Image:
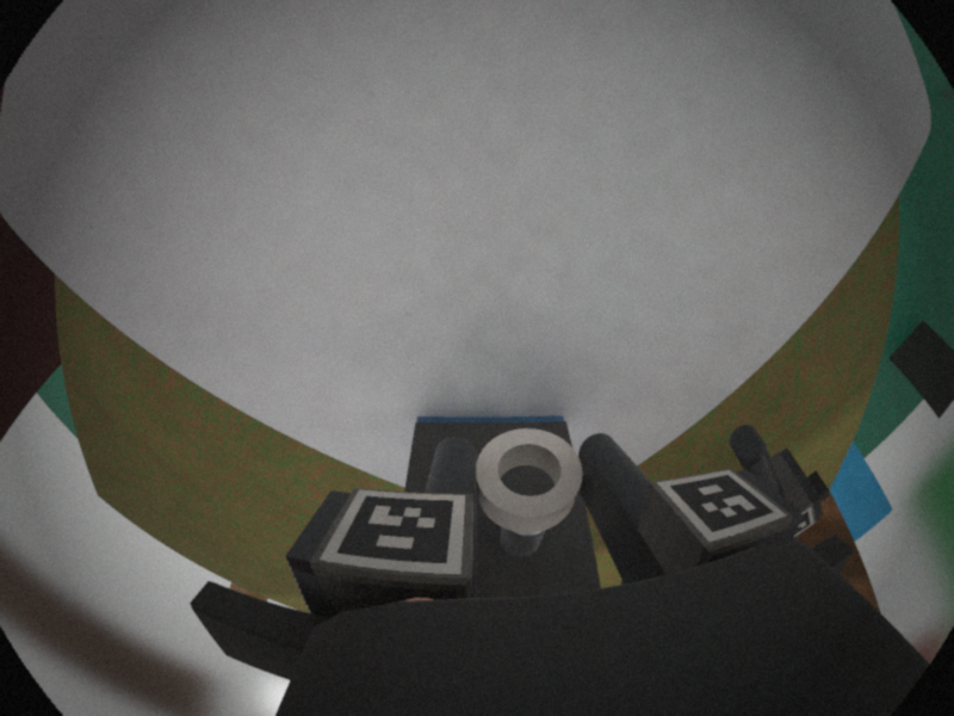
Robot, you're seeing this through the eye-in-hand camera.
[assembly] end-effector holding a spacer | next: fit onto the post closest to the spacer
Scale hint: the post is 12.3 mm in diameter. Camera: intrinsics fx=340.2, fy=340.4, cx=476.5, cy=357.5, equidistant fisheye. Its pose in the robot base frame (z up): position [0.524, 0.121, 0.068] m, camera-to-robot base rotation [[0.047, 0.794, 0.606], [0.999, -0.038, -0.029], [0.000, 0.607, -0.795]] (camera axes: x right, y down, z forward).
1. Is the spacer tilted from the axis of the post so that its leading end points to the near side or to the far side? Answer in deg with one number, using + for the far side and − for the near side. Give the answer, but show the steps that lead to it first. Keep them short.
If it were straight, the spacer would be seen about 31° from end-on
It's seen about 31° from end-on
Its tail end leans 31 - 31 = 0°
Final answer: 0

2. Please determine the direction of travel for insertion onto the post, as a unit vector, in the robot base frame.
[1.00, -0.05, 0.00]

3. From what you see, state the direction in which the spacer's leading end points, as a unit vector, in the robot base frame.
[1.00, -0.01, 0.00]

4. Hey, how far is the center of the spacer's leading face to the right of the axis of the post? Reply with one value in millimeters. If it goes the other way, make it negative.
-1.8

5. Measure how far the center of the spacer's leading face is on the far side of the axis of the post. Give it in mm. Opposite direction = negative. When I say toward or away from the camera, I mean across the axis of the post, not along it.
+4.5

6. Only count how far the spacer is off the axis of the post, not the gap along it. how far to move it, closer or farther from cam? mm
closer, 4.5 mm

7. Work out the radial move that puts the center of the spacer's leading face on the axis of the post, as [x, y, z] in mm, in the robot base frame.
[0.0, 0.4, 4.8]

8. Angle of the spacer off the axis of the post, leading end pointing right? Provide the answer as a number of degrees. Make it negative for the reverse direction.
+2

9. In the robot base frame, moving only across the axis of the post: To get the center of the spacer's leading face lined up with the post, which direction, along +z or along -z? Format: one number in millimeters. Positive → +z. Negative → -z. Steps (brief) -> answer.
Move right ≈ 1.8 mm, along [0.05, 0.96, 0.29]
Move to the far side ≈ -4.5 mm, along [0.01, 0.29, -0.96]
z: 1.8 × 0.29 + -4.5 × -0.96 = 4.8 mm
Final answer: +4.8
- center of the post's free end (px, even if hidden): (527,513)
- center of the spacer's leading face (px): (526,488)
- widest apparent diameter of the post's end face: 40 px
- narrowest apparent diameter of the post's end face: 34 px
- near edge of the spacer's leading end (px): (515,532)
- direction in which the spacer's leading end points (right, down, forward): [0.04, 0.79, 0.61]
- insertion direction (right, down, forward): [0.00, 0.79, 0.61]
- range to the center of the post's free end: 9.2 cm
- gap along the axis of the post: 4.9 mm
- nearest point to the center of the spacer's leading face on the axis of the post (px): (529,504)
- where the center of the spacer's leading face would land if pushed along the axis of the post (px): (524,497)
